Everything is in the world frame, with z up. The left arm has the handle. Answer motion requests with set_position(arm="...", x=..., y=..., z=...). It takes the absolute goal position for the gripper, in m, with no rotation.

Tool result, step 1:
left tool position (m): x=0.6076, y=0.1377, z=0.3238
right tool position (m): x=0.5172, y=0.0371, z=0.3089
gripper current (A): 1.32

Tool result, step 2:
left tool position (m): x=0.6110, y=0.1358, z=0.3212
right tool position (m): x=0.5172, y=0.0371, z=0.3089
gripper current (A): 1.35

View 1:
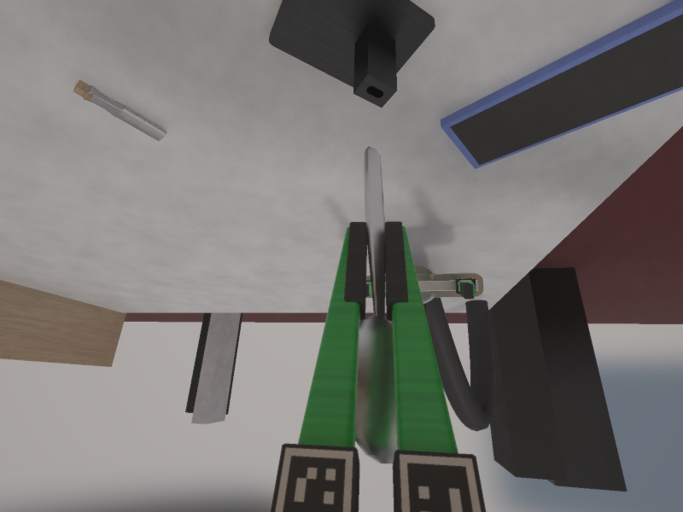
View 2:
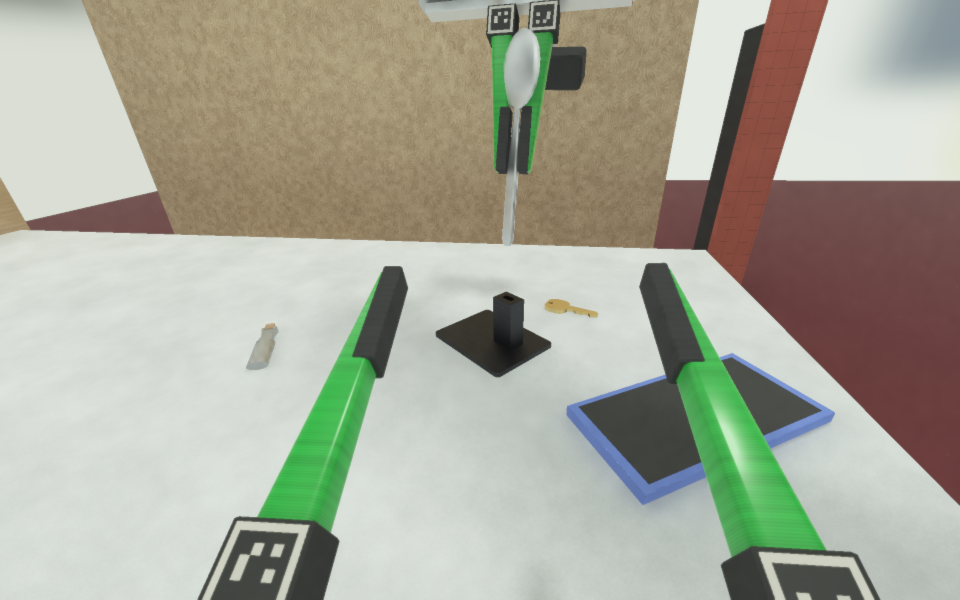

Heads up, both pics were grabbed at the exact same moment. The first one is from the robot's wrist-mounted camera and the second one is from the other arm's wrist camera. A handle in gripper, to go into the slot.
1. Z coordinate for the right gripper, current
0.3089
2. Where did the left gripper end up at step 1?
x=0.6076, y=0.1377, z=0.3238
